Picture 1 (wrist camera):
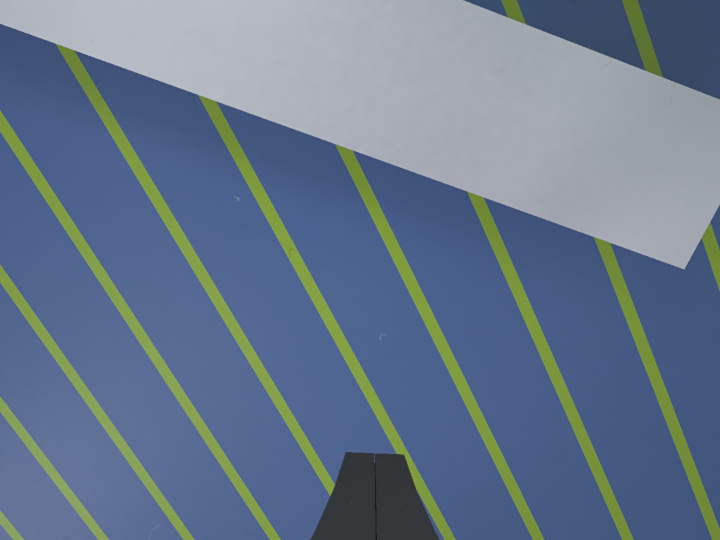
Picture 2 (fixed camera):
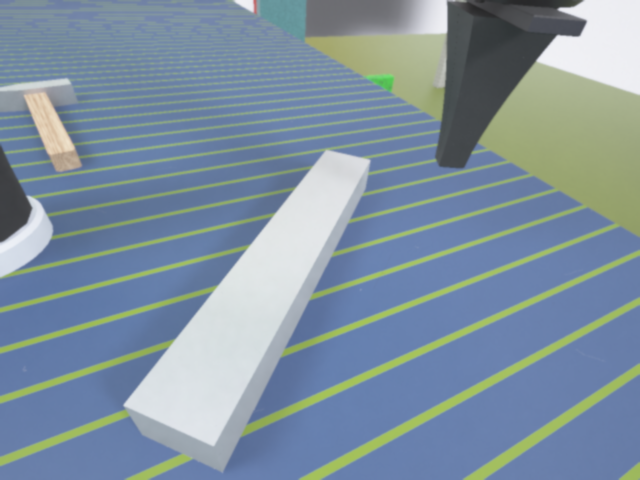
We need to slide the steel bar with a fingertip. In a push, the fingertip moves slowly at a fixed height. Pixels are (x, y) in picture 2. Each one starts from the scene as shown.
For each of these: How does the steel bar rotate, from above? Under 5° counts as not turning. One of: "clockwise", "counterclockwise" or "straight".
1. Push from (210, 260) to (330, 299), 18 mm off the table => counterclockwise
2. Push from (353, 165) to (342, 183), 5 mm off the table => straight
